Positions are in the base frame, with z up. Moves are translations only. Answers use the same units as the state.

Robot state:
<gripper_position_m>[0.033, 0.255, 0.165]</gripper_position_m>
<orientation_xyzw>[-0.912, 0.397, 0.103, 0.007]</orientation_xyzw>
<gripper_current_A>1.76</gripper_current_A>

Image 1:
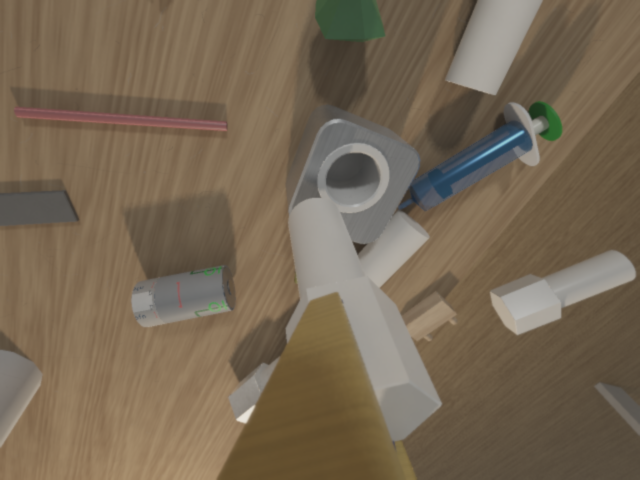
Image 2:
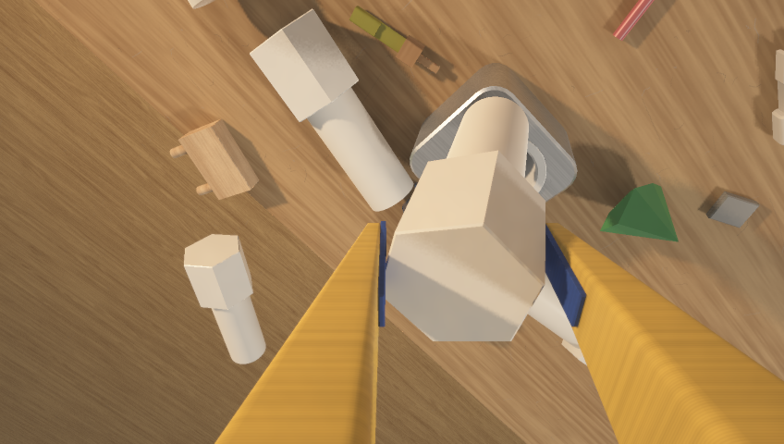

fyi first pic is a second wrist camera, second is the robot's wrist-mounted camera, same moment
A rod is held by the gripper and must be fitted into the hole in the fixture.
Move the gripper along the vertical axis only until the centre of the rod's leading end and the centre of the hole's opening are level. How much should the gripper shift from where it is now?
[0.000, 0.000, -0.013]
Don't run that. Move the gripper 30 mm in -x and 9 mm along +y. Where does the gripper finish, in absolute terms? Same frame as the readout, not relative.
[0.003, 0.264, 0.165]
